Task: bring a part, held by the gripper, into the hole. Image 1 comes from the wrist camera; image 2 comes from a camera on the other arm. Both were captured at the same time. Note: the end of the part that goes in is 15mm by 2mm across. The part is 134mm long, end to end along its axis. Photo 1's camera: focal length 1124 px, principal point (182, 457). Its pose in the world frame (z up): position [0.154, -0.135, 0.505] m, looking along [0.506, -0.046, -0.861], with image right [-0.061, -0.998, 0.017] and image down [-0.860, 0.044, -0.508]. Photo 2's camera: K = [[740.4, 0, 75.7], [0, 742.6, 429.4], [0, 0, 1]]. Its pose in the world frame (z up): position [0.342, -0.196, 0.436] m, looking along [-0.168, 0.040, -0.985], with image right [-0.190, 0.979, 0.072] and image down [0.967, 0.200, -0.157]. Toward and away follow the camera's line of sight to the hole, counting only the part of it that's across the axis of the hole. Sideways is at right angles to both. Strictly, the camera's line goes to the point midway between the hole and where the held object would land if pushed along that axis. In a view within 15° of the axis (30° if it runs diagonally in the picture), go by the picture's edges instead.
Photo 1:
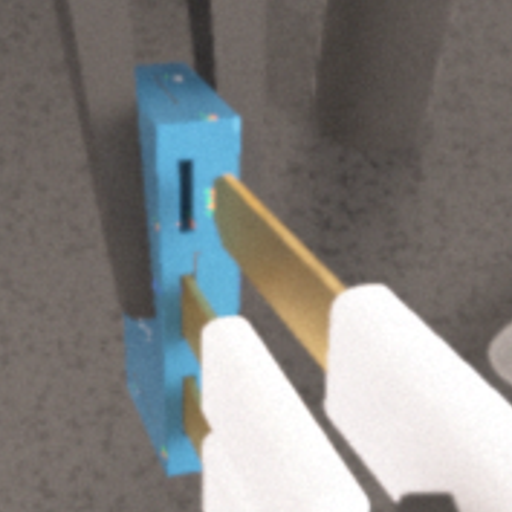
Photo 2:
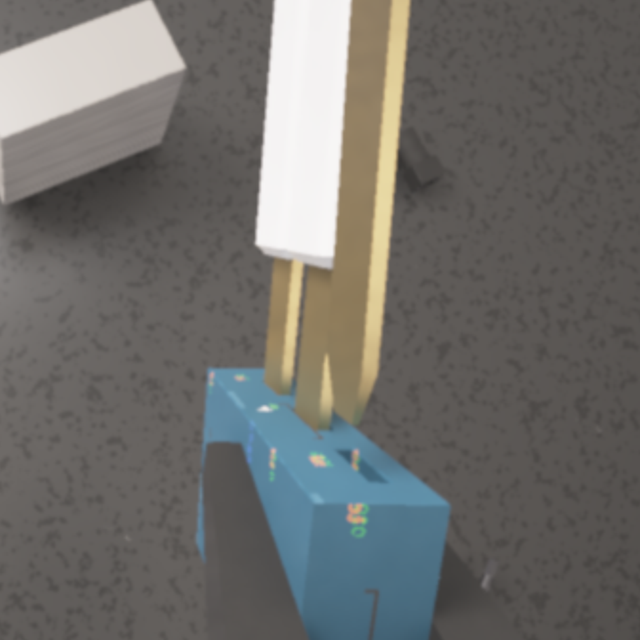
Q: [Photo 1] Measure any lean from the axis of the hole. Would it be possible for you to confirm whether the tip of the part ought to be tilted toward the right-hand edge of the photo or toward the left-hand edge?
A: It ought to be tilted toward the right-hand edge.
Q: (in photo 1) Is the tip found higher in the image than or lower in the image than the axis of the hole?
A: Higher
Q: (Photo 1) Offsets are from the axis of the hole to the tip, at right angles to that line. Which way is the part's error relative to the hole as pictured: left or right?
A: Right
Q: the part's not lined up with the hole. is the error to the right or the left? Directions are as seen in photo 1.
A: to the right
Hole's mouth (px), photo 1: (186, 197)
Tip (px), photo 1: (214, 197)
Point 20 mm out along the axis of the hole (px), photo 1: (211, 232)
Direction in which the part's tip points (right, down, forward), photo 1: [-0.29, -0.53, 0.80]
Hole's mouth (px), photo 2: (360, 463)
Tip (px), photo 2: (345, 417)
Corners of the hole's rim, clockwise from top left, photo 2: (334, 447), (352, 447), (391, 482), (371, 481)
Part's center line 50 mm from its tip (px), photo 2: (375, 32)
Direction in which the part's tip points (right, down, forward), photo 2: [0.03, 0.96, 0.28]
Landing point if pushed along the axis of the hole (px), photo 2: (339, 468)
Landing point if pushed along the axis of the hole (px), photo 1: (204, 184)
